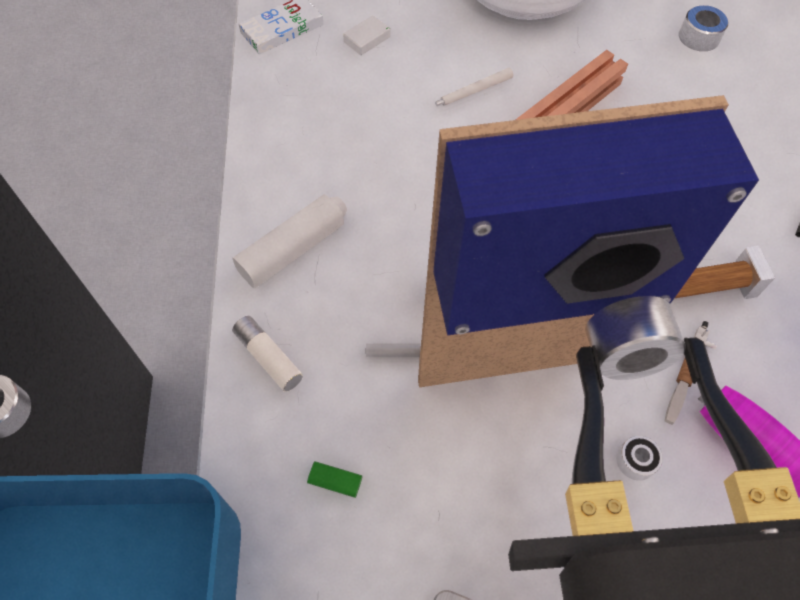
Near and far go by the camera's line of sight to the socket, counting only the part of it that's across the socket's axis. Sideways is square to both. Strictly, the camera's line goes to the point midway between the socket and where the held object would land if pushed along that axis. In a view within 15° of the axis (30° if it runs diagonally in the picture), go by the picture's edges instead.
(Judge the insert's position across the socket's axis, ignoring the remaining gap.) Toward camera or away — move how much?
19.2 mm toward the camera.
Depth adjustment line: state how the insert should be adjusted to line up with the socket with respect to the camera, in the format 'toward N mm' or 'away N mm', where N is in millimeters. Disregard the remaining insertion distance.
toward 19.2 mm
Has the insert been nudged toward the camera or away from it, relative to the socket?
Away from it
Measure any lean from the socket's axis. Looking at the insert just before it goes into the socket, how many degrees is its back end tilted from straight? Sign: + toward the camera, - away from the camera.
+5°
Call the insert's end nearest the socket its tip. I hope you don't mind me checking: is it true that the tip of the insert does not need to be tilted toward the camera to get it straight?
No
